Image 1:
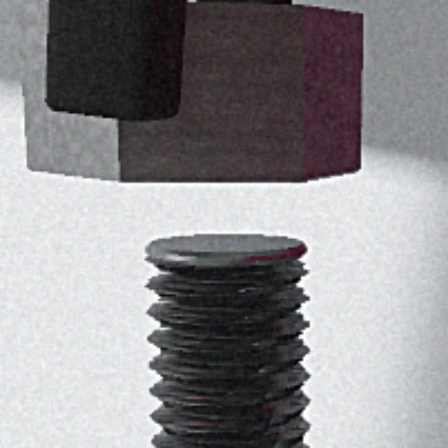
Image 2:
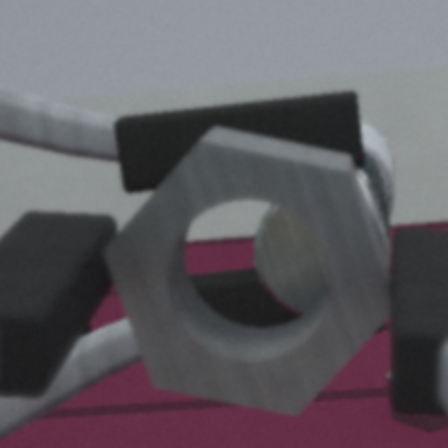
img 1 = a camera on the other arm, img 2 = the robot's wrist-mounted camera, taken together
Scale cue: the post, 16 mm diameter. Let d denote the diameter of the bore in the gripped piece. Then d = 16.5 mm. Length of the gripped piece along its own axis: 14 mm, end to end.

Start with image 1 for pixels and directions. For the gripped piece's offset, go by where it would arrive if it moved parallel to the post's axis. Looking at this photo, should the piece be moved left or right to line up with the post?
It should be moved right.
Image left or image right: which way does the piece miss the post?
Image left
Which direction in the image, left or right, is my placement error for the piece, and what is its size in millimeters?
Left, 2.5 mm
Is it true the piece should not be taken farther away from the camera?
No
